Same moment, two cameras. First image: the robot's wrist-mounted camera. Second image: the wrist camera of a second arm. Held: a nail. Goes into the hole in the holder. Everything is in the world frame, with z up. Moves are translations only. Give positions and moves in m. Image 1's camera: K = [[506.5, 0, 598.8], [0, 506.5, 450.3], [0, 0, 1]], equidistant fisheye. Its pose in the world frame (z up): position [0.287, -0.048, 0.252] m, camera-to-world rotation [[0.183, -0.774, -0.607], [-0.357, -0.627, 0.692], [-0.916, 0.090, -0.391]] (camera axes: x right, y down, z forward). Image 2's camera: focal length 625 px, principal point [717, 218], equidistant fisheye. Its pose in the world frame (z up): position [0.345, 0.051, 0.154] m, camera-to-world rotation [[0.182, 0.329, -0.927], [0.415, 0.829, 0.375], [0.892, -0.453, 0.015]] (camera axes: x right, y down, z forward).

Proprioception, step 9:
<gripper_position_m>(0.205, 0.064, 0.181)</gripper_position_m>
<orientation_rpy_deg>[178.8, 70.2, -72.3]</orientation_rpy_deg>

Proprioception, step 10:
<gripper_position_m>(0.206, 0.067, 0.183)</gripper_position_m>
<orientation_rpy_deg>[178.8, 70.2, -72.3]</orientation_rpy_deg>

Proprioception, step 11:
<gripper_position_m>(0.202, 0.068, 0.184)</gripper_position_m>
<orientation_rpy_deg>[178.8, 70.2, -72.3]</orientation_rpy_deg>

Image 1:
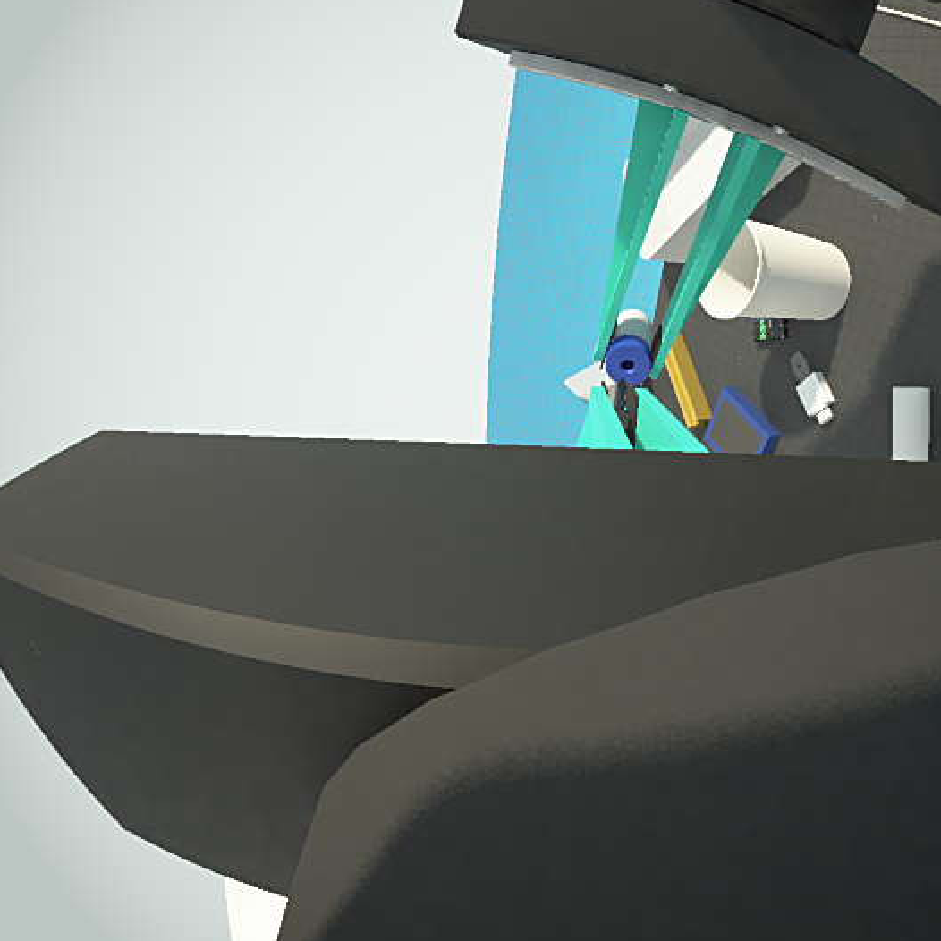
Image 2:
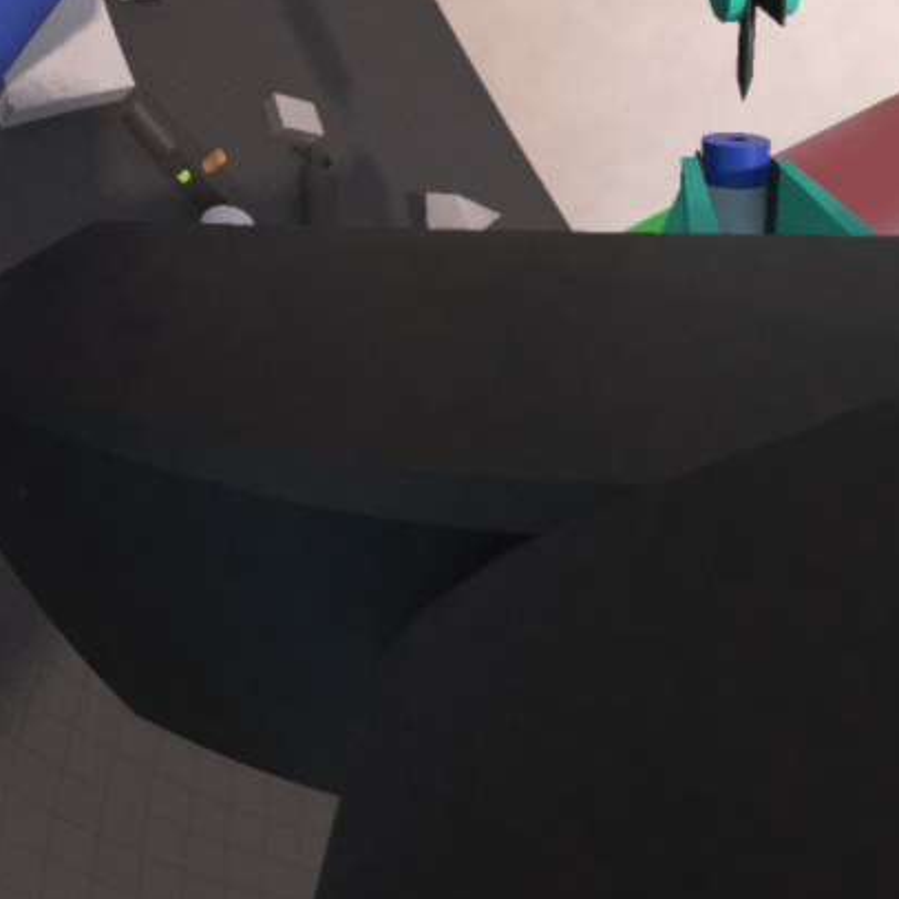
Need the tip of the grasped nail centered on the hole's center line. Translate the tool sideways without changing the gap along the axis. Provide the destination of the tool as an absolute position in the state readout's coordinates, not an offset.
(0.202, 0.067, 0.183)
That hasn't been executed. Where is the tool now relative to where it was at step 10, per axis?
(-0.004, 0.001, 0.001)
